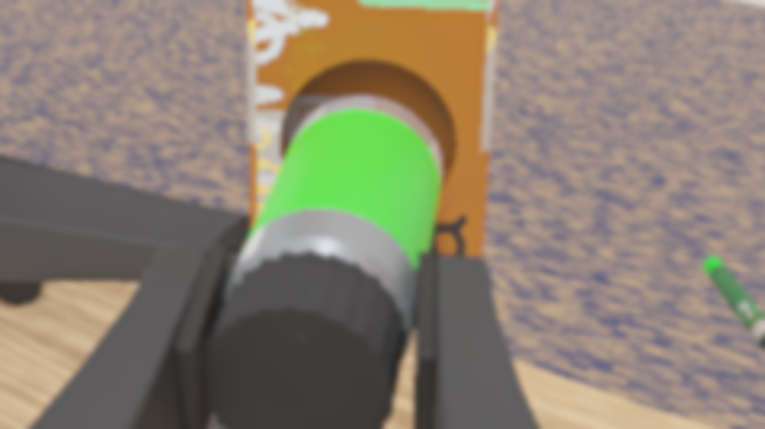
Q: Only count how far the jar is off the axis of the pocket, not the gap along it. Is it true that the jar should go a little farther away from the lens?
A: No

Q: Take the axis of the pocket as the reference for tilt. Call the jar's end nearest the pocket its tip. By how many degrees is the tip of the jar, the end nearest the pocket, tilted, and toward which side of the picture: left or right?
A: 5° to the right

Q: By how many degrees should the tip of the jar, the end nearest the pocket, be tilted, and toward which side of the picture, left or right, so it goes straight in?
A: 5° to the left

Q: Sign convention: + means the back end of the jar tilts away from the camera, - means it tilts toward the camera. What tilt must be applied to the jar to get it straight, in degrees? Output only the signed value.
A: -5

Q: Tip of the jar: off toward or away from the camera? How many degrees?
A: Toward, 5°

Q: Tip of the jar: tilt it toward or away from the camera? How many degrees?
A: Away, 5°
